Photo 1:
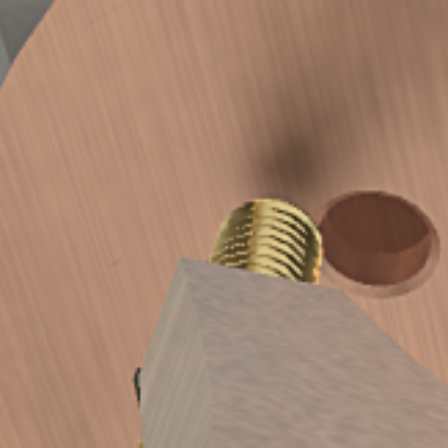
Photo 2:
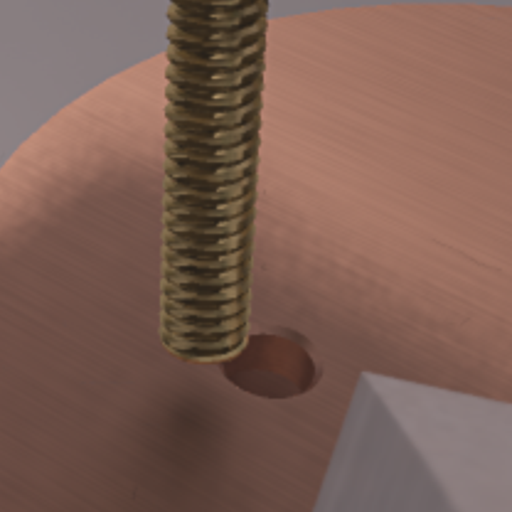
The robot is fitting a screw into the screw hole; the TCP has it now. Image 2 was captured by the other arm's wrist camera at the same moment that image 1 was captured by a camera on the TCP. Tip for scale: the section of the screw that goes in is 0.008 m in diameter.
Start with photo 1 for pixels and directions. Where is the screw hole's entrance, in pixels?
(372,245)
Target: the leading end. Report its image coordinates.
(270,244)
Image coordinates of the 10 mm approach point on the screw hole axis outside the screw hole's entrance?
(359,320)
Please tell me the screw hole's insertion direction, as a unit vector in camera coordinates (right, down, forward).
[0.36, -0.46, 0.81]
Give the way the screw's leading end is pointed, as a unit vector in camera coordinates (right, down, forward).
[0.33, -0.31, 0.89]
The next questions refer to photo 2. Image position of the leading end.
(203,341)
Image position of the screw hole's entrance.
(270,360)
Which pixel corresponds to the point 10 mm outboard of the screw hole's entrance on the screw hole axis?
(287,278)
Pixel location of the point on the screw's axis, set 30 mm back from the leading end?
(217,21)
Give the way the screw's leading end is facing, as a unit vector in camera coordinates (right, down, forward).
[0.04, 0.79, 0.61]
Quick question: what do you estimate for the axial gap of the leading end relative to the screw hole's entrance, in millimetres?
5 mm
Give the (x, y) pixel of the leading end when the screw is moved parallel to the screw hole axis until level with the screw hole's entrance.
(197,379)
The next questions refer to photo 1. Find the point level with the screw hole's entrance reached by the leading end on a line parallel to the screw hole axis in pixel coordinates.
(280,211)
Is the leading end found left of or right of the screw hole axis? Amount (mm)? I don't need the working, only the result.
Left, 7 mm
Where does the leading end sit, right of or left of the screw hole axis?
Left
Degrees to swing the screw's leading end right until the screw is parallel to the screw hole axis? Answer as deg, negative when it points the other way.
1
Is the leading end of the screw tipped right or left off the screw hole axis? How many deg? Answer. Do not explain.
Left, 1°
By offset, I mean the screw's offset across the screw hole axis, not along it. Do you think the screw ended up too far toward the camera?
Yes
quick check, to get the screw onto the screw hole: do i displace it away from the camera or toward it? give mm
away from the camera, 1 mm
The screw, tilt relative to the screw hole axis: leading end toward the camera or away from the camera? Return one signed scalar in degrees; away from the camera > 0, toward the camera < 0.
10
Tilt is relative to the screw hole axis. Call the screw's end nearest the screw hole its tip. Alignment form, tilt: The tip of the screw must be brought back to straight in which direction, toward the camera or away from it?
The tip must be brought back 10° toward the camera.
